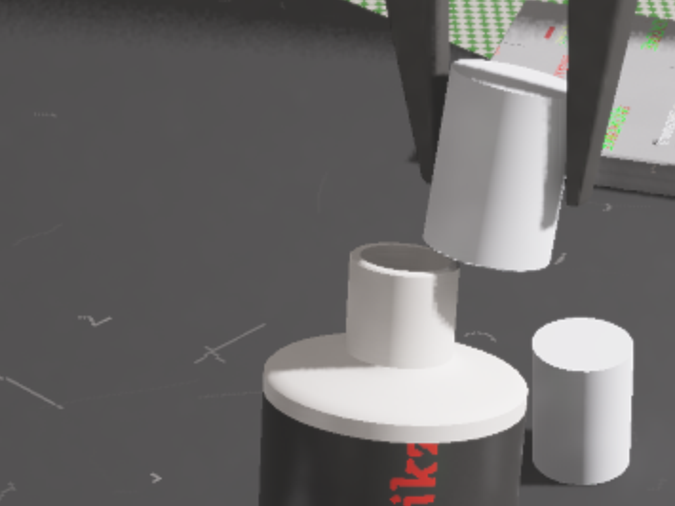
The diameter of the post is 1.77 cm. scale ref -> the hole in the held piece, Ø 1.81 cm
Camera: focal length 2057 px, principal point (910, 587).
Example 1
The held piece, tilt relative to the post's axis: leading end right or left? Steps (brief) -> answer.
Leading end at (486, 250)
20 mm back along its center line: (507, 133)
If it were straight, that would be at (495, 131)
The difference has a component of 11.3 px right
At about 6.27 px/mm, that's 11.3 / 6.27 = 1.8 mm
Its rear end leans asin(1.8 / 20) = 5° that way, so its leading end points left
Answer: left
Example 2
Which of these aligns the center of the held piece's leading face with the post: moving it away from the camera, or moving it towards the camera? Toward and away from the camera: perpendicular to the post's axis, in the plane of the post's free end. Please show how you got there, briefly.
Leading end at (486, 250), post at (405, 258)
Gap along the axis ≈ 2.2 mm
Pushed straight on, it lands at (485, 263)
Its miss has a component of 3.2 px away from the camera
Scale that way ≈ 1.76 px/mm
Offset = 3.2 / 1.76 = 1.8 mm
Answer: towards
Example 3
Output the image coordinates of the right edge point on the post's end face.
(459, 263)
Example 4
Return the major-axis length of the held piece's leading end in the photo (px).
128 px
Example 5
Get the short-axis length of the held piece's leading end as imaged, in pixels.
35 px
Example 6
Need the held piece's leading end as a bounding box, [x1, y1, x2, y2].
[422, 229, 549, 272]
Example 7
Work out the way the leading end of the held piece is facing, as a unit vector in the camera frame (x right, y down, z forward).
[-0.25, 0.89, 0.38]
